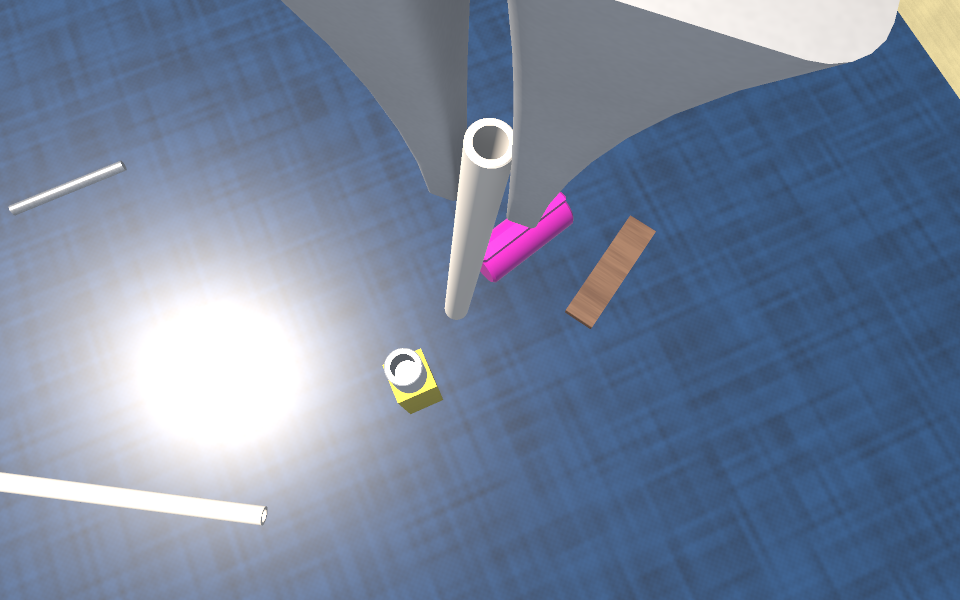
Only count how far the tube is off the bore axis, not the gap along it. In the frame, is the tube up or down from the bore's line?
It's up from the line in the frame.
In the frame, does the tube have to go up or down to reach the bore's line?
It has to go down in the frame.
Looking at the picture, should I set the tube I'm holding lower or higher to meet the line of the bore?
lower
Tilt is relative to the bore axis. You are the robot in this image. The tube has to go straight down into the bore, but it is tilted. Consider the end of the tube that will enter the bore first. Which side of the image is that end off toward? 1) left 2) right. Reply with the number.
1
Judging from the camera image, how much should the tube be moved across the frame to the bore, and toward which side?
20.1 mm toward the left
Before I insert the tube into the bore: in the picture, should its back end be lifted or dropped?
Lifted
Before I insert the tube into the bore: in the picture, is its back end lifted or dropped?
Dropped
